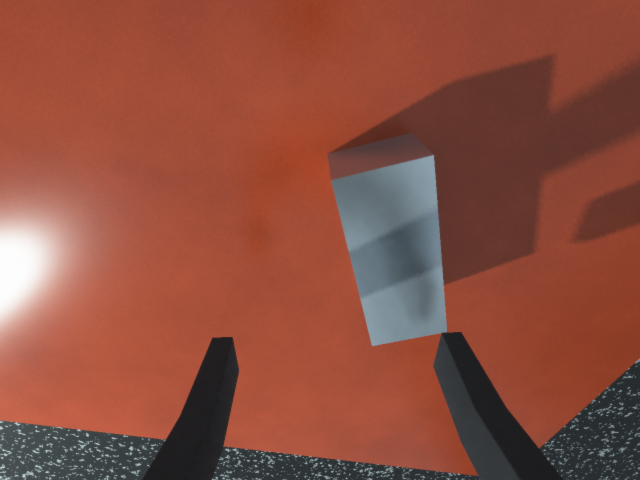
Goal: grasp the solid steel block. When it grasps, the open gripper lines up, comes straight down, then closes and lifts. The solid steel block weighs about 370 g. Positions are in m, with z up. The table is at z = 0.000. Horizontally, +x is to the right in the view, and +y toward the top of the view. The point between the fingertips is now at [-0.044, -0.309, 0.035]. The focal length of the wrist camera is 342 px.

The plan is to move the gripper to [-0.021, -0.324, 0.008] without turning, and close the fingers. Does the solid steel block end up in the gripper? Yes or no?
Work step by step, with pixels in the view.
Open fingertips: [306, 326] and [464, 323]
Their height above the table: 0.008 m
Way in: clear.
The fingers overlap it by 0.015 m from their tips.
They meet a corner or a slope.
That's too steep for friction to hold.
Answer: No
